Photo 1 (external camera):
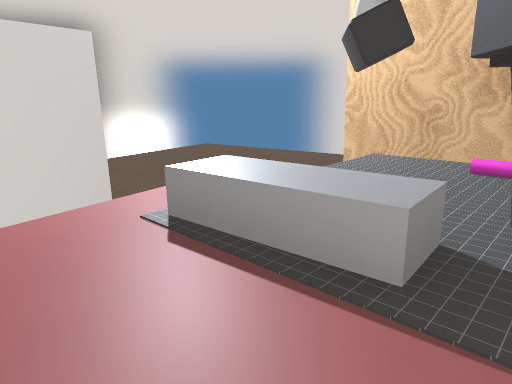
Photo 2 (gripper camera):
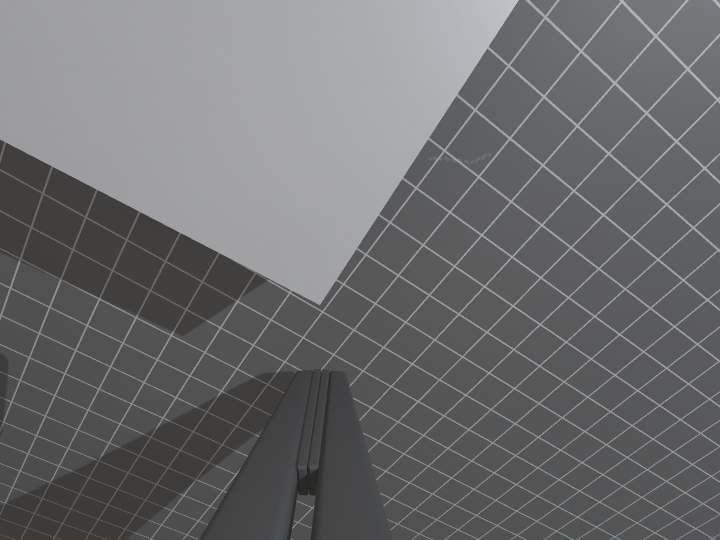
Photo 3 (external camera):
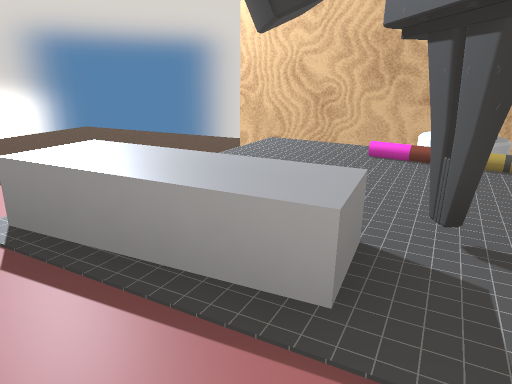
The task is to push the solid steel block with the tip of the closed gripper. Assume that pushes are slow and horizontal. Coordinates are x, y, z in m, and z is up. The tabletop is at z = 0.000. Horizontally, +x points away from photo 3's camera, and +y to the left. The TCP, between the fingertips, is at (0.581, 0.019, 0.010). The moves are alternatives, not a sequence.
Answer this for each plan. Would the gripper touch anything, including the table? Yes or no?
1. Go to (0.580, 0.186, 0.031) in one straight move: Yes
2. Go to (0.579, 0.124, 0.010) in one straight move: Yes
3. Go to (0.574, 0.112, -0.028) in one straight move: Yes
